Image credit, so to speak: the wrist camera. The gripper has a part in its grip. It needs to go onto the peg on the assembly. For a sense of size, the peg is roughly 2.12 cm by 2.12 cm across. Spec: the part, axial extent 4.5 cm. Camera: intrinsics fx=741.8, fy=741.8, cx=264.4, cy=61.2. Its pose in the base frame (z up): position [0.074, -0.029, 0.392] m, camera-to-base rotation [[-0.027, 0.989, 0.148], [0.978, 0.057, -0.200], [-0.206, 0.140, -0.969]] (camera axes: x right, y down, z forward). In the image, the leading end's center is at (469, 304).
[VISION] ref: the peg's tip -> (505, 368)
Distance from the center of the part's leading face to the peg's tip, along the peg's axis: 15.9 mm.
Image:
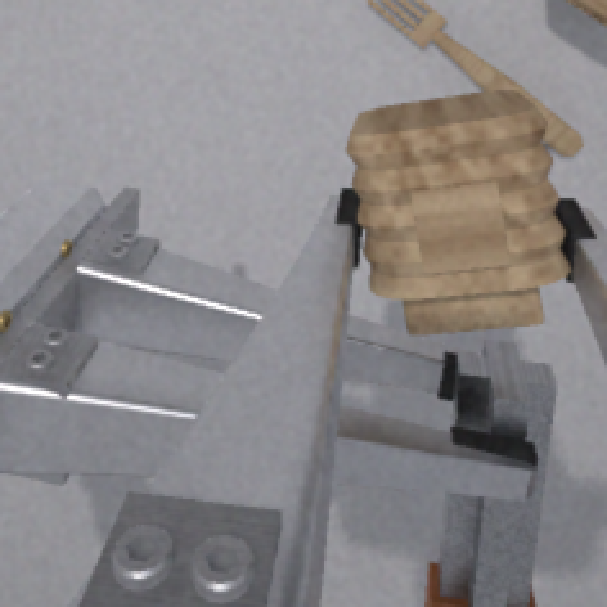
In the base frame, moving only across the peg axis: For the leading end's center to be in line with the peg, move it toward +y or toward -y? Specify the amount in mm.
9.4 mm +y
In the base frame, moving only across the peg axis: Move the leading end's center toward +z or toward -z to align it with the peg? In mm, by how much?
0.8 mm -z
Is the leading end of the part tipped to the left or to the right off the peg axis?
right
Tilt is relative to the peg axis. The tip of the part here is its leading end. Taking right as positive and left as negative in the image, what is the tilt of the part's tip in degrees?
14°
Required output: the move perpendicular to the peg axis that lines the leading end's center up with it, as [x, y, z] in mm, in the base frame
[0.0, 9.4, -0.8]
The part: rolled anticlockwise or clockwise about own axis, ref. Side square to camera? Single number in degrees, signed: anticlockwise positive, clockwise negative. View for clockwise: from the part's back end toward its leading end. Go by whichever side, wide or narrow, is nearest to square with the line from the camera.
1
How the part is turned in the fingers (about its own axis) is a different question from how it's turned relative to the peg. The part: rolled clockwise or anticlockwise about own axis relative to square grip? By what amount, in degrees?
1 degree clockwise
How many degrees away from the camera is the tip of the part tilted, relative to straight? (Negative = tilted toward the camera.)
-8°
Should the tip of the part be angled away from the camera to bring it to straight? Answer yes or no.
yes
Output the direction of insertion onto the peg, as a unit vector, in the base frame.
[0.99, -0.01, -0.11]
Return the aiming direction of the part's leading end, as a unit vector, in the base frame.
[0.97, 0.22, 0.06]
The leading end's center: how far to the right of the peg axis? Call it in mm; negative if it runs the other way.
-9.2
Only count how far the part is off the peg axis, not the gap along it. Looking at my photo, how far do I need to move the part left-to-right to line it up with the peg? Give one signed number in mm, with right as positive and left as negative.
+9.2 mm
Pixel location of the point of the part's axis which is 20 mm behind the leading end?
(455, 218)
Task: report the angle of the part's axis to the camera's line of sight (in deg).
68
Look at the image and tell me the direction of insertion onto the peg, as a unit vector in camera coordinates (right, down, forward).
[-0.01, 0.97, 0.26]
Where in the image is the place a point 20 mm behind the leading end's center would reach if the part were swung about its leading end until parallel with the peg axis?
(477, 224)
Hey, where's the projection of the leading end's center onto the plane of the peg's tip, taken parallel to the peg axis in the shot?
(464, 365)
